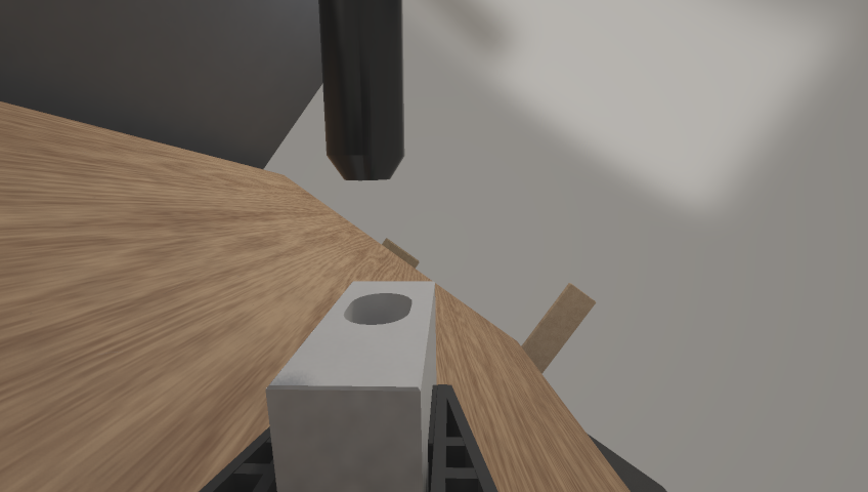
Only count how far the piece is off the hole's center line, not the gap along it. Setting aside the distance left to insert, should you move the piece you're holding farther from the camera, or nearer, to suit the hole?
Farther

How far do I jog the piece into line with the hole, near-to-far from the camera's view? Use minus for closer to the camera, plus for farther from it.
+4.6 mm

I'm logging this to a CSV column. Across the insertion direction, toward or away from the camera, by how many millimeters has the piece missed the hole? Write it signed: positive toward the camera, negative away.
4.6

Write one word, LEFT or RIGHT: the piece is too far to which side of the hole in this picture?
LEFT

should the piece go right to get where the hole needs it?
yes
